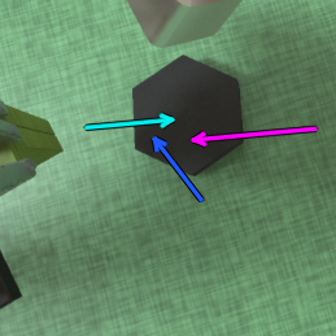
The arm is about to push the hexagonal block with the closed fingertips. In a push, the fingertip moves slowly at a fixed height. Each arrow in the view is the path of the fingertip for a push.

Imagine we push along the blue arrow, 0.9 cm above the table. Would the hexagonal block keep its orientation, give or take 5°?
No
